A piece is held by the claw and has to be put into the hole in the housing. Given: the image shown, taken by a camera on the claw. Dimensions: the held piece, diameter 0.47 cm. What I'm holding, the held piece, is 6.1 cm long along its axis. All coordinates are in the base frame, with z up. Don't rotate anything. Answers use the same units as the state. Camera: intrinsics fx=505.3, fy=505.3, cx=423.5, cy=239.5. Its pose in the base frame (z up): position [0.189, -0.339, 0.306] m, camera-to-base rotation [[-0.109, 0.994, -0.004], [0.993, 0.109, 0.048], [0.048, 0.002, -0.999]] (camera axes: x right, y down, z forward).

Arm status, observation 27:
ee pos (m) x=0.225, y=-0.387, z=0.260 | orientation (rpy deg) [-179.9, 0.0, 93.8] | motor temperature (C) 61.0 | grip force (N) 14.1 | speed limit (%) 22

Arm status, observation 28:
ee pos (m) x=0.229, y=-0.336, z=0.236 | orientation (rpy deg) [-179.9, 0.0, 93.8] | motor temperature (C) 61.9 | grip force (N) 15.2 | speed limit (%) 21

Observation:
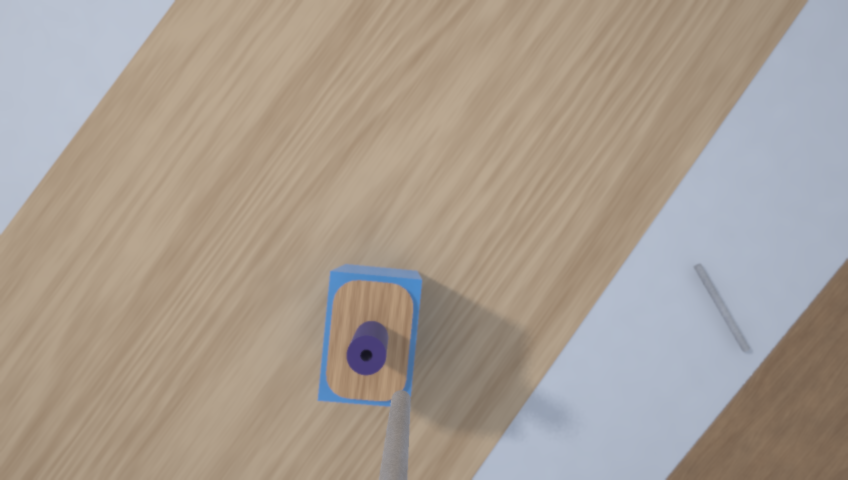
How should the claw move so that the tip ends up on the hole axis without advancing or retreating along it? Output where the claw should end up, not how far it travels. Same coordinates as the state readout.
x=0.238, y=-0.349, z=0.236
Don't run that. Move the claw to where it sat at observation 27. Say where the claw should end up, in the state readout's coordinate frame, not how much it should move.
x=0.225, y=-0.387, z=0.260
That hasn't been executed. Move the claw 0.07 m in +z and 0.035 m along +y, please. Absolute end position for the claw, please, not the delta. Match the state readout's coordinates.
x=0.229, y=-0.301, z=0.306
